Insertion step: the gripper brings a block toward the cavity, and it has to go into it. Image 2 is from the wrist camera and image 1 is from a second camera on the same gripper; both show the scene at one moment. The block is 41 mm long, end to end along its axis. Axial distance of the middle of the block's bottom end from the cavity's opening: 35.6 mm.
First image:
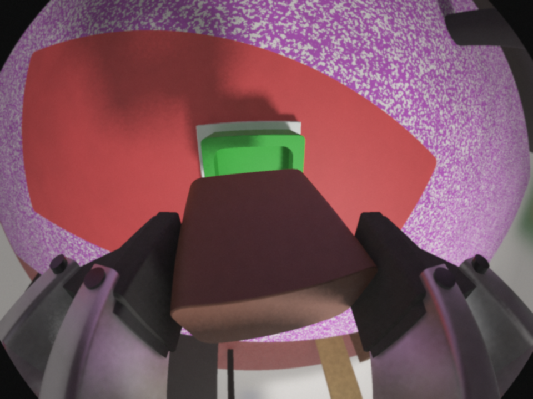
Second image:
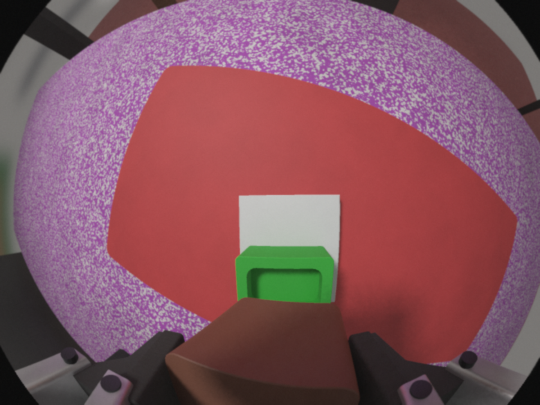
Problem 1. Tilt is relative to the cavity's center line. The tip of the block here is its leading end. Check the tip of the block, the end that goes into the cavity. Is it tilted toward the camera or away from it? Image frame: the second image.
Away from it
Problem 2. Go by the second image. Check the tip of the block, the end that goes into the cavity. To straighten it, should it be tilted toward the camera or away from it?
Toward the camera
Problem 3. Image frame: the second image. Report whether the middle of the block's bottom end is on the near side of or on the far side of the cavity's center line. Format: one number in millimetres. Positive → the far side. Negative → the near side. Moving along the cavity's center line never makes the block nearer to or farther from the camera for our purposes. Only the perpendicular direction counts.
-0.2
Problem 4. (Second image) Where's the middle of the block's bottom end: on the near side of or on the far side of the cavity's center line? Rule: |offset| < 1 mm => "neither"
neither
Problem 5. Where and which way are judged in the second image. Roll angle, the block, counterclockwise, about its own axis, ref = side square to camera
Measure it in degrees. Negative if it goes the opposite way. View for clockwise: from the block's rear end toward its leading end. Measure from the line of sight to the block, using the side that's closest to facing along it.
14
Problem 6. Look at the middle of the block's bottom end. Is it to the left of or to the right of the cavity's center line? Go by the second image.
right
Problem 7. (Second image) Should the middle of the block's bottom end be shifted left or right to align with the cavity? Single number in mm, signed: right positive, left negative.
-2.5
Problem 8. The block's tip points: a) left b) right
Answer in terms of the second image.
b
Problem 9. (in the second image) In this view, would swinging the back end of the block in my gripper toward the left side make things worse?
Yes
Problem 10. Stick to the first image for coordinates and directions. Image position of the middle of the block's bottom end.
(249, 203)
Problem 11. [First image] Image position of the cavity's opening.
(253, 171)
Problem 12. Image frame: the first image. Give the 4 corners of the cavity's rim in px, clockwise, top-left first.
(212, 149), (293, 146), (291, 192), (217, 195)
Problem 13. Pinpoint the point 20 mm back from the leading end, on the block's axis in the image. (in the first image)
(261, 245)
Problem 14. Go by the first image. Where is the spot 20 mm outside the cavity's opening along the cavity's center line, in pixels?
(255, 185)
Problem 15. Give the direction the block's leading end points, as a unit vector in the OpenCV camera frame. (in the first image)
[-0.23, -0.57, 0.79]
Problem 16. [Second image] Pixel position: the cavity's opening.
(283, 290)
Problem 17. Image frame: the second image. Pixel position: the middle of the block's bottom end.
(286, 329)
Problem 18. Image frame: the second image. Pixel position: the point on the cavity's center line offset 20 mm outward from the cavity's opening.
(281, 309)
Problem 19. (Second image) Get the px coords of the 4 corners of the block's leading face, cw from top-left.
(236, 295), (342, 302), (334, 355), (238, 345)
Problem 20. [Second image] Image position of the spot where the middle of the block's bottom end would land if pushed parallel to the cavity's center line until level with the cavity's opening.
(288, 290)
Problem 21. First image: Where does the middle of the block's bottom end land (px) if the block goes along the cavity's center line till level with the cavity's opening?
(249, 171)
